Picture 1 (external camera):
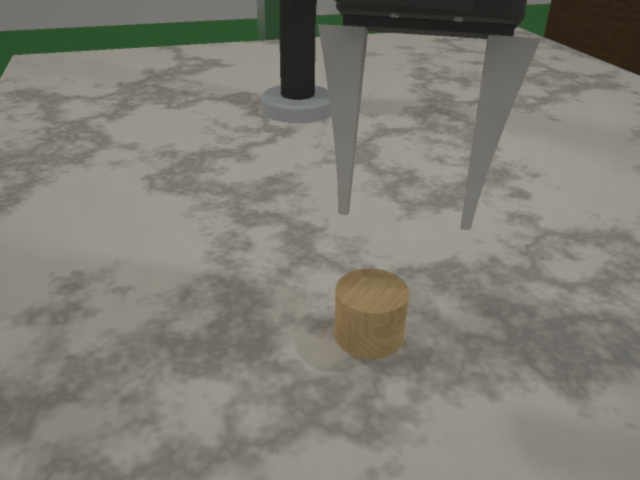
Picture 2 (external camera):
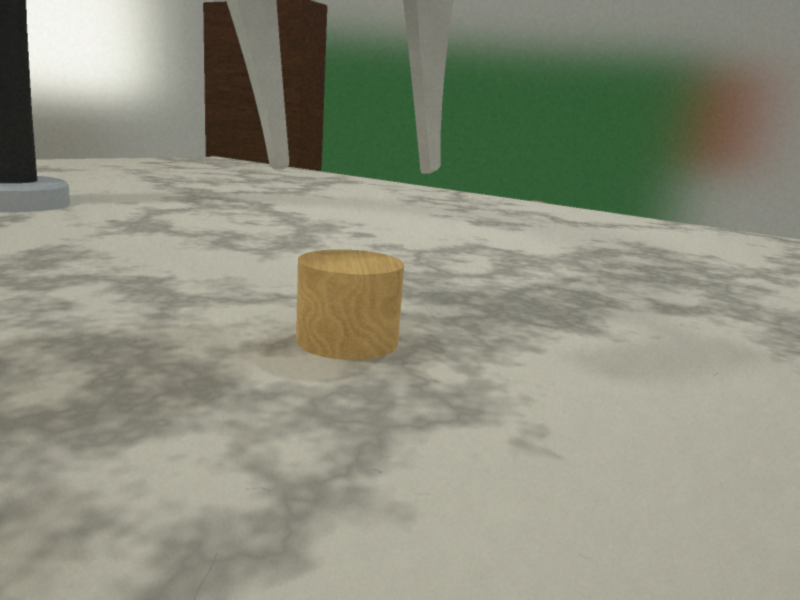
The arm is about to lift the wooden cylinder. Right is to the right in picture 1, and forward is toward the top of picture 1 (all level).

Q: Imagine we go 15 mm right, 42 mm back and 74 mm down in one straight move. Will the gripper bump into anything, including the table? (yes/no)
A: yes
